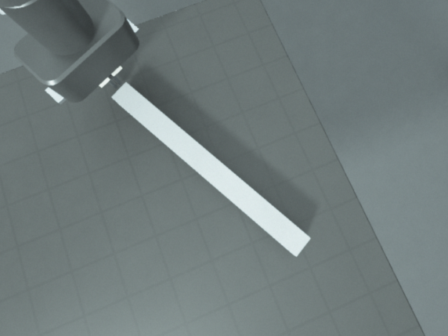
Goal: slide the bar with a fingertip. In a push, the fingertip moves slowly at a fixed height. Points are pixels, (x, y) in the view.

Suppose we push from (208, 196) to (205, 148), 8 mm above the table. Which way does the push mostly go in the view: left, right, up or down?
up

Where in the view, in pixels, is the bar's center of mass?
(207, 166)

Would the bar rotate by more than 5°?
No
